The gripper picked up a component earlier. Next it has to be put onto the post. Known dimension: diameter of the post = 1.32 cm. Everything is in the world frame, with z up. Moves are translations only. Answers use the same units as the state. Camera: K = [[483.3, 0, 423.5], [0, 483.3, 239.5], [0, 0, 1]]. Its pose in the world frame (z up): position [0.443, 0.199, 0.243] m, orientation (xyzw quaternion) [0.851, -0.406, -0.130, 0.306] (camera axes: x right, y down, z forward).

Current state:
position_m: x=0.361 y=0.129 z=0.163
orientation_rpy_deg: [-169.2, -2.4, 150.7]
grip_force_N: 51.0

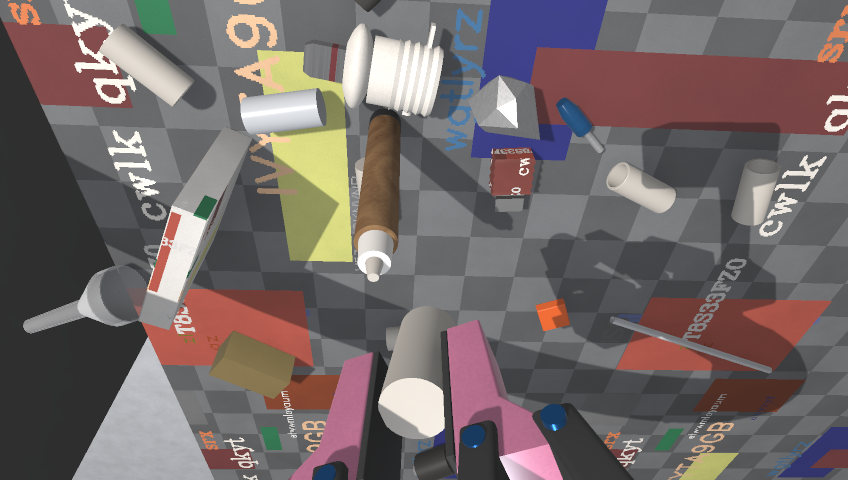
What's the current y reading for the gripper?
0.129 m

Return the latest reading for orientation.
[-169.2, -2.4, 150.7]
